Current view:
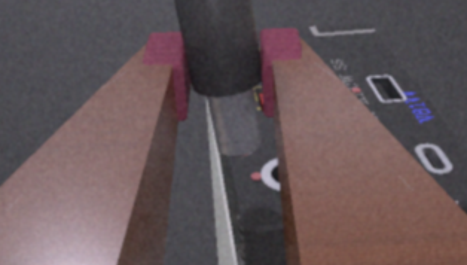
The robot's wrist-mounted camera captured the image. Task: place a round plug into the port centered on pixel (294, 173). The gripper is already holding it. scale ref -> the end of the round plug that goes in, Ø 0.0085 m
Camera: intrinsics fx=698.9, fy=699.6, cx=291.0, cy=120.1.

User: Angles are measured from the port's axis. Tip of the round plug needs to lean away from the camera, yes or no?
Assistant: Yes
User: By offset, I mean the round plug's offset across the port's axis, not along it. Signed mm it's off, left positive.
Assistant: 9.9 mm
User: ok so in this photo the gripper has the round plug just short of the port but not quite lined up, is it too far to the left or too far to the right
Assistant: too far to the left
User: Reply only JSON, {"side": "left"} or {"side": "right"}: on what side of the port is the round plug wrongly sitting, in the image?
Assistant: {"side": "left"}
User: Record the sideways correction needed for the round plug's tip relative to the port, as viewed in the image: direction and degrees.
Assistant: Left, 7°
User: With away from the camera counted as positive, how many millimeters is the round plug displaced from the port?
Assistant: -1.5 mm
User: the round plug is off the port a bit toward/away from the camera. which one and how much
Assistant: toward, 1.5 mm
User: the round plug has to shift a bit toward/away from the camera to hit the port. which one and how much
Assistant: away, 1.5 mm
